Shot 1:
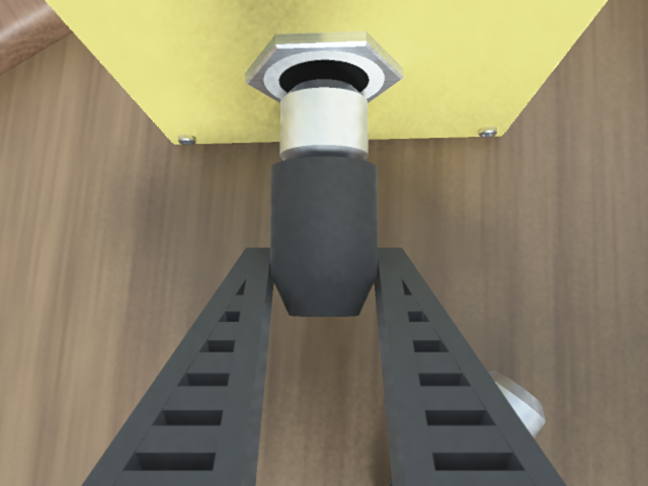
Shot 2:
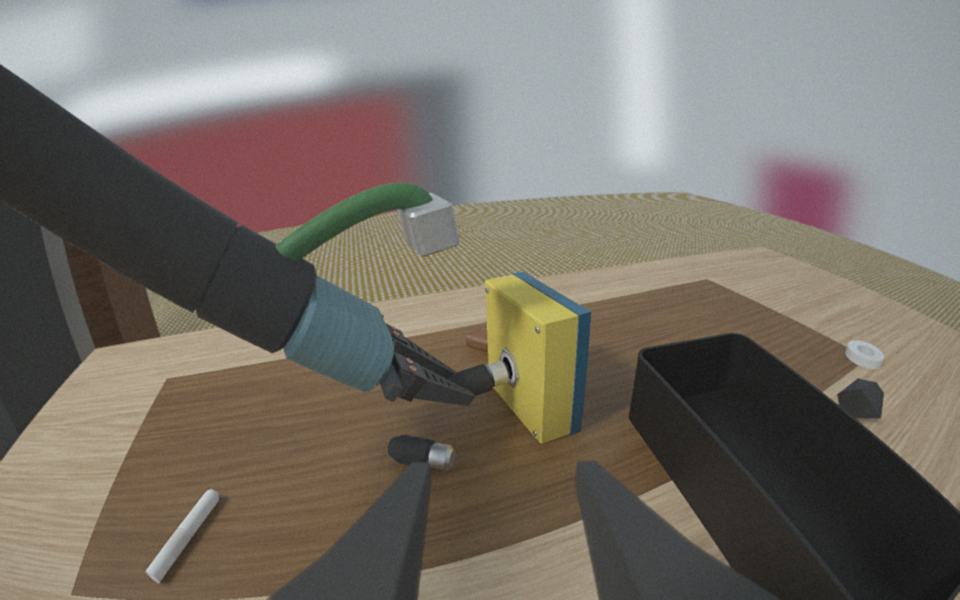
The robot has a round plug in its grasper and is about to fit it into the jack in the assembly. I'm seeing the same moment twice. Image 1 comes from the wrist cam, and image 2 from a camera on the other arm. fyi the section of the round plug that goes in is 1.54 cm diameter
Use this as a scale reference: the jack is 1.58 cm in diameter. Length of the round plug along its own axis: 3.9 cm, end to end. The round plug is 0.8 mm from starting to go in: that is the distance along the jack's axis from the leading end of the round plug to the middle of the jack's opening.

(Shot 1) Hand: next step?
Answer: Swing the round plug's rear end 5 degrees toward the viewer, pivoting on its tip. Move the round plug 2 mm toward the viewer. Then slide it straight in.
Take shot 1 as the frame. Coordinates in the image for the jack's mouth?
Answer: [324, 81]
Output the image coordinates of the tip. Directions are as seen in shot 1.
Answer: [324, 90]
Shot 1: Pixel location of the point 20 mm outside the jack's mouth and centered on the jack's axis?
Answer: [325, 193]
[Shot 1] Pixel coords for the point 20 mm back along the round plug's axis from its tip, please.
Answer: [324, 203]
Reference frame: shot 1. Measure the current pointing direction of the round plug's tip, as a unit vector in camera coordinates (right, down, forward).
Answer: [0.00, -1.00, 0.08]
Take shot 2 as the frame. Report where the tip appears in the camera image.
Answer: [506, 370]
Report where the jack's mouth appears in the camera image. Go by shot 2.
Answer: [507, 367]
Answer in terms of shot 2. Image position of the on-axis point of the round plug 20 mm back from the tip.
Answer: [478, 380]
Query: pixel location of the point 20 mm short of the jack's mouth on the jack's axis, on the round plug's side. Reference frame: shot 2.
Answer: [479, 375]
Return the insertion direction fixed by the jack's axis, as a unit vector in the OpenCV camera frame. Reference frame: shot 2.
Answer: [0.92, -0.19, 0.35]
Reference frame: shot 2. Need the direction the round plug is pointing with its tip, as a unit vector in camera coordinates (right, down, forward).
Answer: [0.92, -0.26, 0.30]
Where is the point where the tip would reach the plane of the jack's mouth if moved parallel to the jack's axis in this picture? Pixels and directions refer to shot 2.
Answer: [507, 370]
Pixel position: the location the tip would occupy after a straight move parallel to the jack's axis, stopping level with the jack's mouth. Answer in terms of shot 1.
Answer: [323, 86]
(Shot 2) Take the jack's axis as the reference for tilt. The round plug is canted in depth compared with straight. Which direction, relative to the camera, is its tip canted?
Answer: Toward the camera
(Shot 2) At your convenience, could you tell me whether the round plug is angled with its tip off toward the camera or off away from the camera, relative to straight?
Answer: Toward
